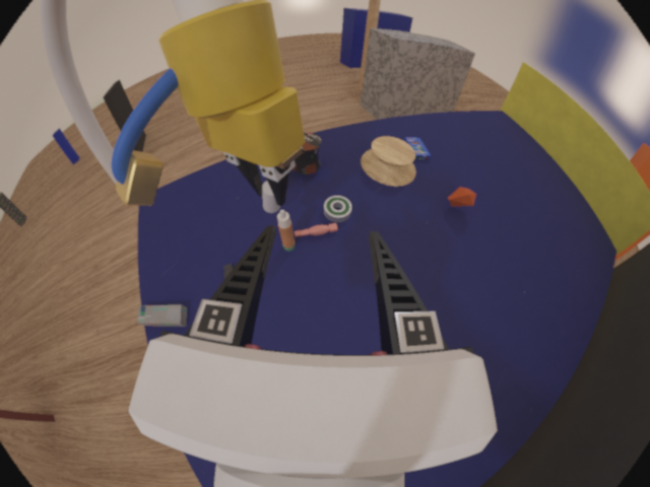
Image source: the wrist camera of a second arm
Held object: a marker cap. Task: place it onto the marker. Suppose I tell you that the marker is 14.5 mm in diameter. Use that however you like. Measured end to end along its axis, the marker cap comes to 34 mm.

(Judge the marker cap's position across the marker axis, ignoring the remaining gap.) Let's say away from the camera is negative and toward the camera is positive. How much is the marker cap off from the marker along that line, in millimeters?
-9 mm
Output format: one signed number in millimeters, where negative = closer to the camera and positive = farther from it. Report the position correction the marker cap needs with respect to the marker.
-9
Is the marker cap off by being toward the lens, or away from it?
Away from the lens, 9 mm.
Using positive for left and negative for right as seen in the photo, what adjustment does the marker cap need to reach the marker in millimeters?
-10 mm
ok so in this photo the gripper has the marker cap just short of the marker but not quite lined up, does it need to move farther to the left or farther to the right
farther to the right
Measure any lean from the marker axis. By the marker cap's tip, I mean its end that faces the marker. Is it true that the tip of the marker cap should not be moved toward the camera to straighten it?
No
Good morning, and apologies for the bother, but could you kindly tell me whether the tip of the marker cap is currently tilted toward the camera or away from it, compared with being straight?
Away
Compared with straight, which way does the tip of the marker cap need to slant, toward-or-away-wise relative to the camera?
Toward the camera
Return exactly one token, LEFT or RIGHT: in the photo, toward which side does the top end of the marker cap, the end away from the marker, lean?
RIGHT
